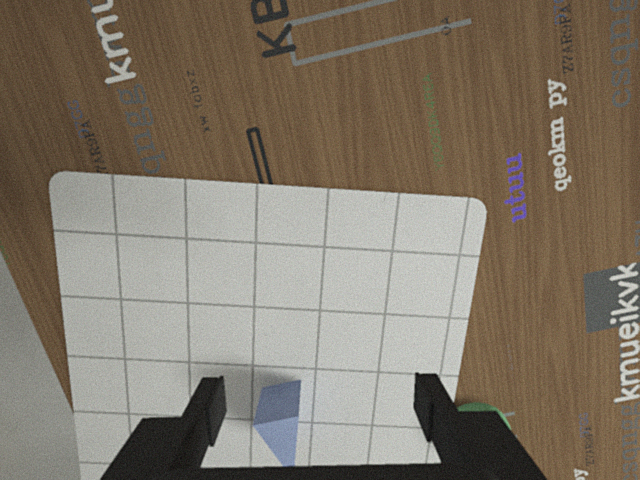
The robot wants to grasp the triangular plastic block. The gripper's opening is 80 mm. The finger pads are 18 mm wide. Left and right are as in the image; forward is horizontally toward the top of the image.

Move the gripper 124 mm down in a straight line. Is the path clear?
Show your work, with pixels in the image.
Path of the gripper's tip: (319, 391) to (318, 287)
Height above the table: 104 mm to -19 mm
After 106 mm, a finger hits the table at (261, 286).
Answer: No
